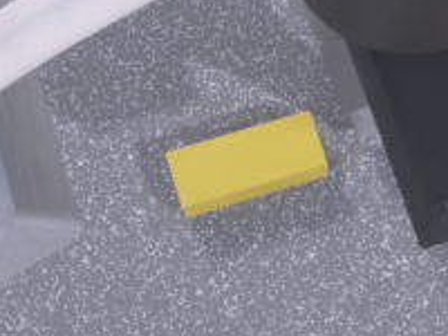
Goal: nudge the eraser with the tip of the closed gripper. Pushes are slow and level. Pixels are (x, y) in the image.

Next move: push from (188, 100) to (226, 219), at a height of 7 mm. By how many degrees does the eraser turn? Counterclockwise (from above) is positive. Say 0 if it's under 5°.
54
